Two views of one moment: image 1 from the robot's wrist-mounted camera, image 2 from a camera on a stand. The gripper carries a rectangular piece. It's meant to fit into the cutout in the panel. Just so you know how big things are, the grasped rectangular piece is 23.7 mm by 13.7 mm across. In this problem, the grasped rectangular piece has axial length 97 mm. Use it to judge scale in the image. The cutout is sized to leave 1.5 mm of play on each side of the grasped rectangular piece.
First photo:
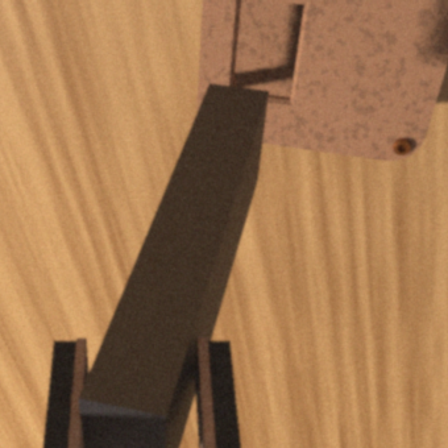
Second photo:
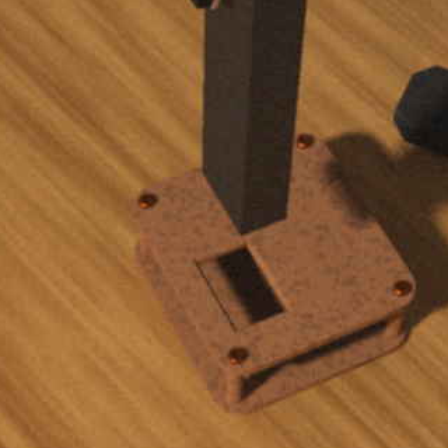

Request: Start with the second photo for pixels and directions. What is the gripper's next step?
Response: It's lined up and straight, so push it straight in.
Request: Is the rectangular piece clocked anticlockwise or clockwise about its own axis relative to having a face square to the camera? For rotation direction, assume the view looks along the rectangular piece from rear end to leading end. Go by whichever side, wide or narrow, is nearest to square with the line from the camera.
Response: anticlockwise
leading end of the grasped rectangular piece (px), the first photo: (234, 133)
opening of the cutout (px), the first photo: (266, 52)
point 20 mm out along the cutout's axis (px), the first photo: (253, 89)
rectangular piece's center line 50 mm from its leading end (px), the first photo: (188, 268)
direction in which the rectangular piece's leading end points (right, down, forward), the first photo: [0.26, -0.73, 0.63]
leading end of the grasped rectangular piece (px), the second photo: (243, 195)
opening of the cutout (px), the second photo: (242, 283)
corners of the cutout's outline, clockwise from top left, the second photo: (196, 260), (246, 240), (288, 308), (237, 328)
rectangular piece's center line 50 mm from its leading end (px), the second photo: (250, 69)
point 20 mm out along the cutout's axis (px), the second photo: (244, 243)
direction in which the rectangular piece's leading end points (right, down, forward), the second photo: [-0.03, 0.52, 0.85]
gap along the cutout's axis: 4.23 cm
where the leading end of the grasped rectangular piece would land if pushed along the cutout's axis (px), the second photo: (238, 283)
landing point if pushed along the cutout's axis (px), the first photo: (263, 51)
